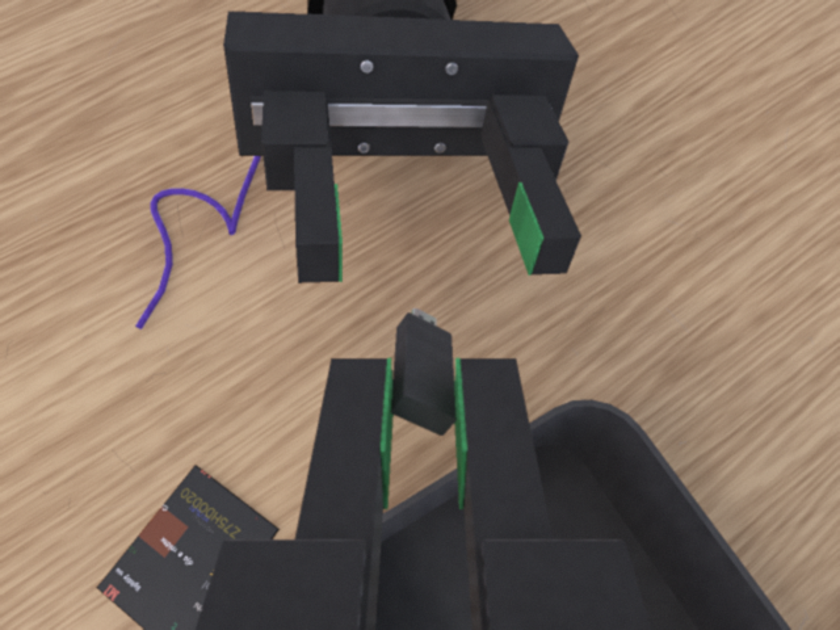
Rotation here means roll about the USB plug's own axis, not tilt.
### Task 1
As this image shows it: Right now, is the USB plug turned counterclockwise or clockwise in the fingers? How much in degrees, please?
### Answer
31° clockwise
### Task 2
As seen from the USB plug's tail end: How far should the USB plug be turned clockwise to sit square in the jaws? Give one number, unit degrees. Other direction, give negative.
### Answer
-31
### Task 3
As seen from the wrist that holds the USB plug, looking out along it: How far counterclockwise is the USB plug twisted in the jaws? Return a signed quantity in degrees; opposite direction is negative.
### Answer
-31
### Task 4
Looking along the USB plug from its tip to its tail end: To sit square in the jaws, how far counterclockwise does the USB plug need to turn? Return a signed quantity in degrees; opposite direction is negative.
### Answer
-31
